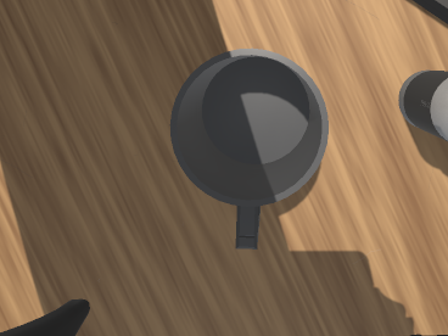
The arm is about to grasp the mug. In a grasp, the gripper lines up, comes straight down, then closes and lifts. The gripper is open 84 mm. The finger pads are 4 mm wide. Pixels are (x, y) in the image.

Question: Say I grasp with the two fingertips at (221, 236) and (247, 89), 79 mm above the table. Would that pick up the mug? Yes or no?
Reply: Yes
